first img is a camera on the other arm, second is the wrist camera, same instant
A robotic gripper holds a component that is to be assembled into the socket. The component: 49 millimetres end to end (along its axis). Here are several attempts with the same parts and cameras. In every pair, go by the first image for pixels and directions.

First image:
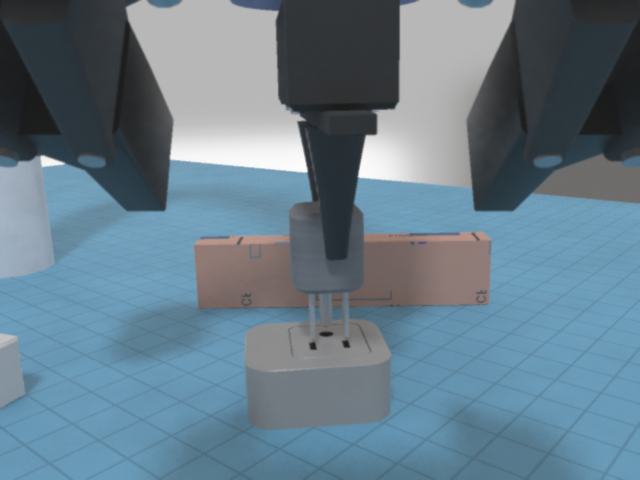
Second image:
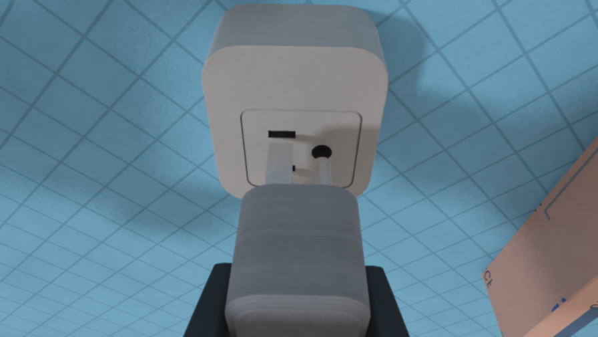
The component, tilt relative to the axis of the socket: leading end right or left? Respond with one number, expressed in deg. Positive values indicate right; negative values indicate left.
0
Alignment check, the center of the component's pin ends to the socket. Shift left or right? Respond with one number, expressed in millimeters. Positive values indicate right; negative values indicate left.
0.0
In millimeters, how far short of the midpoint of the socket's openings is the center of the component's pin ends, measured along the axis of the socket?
3.8 mm

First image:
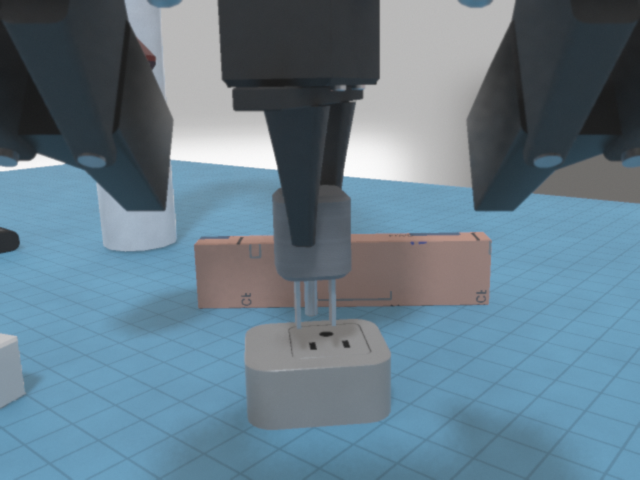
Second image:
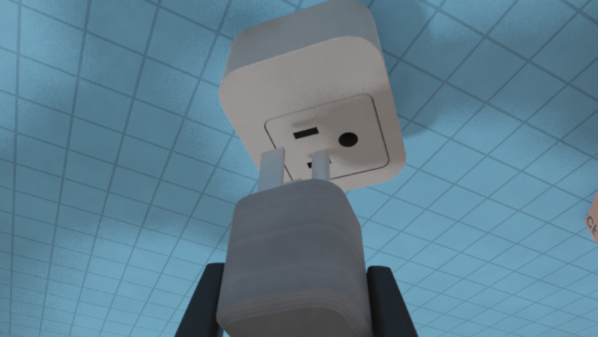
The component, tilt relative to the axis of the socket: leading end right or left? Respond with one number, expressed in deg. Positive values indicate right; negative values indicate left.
0
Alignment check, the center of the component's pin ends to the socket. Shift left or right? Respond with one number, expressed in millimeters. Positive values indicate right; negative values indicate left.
5.3
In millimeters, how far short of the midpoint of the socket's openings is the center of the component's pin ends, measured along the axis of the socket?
11.1 mm

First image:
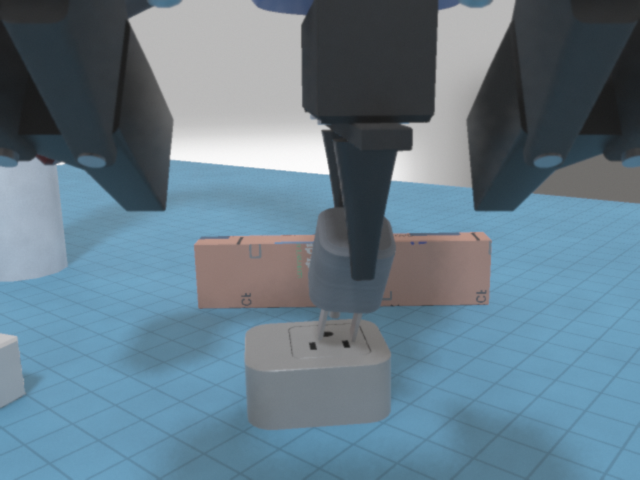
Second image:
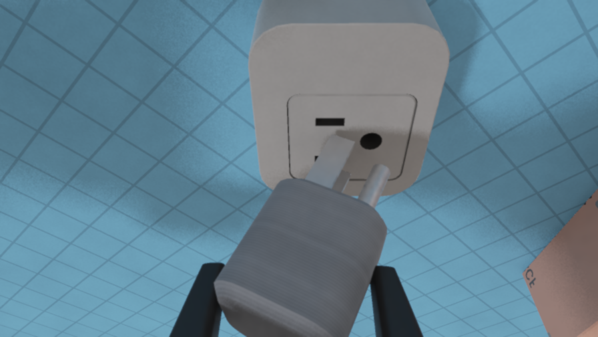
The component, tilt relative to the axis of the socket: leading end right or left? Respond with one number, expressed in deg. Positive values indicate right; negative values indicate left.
-10
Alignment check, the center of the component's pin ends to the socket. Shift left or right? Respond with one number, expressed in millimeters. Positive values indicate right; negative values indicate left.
-2.9
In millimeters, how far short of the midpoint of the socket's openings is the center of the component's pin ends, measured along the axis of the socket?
4.4 mm

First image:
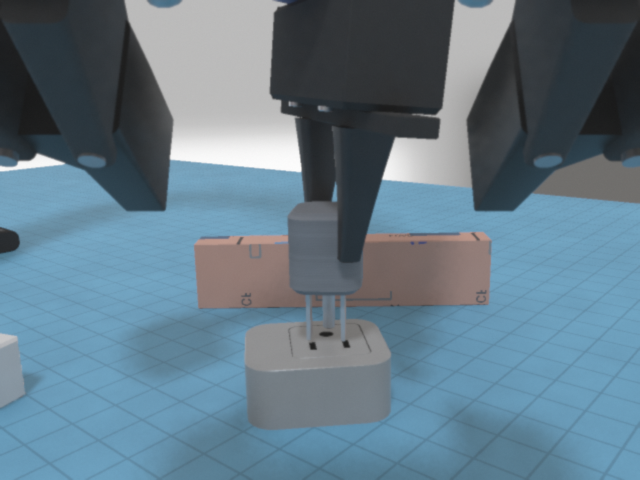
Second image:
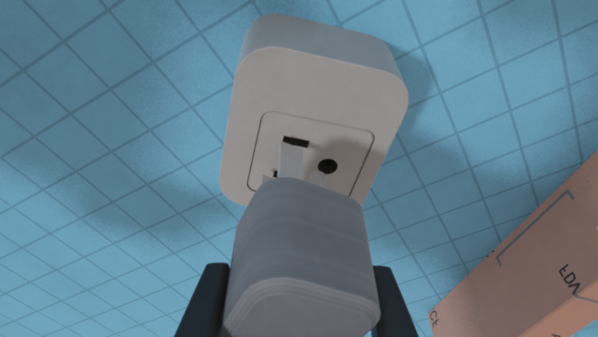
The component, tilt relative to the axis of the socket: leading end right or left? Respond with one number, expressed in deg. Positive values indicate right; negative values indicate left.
0
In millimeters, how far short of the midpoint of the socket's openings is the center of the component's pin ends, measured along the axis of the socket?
4.2 mm
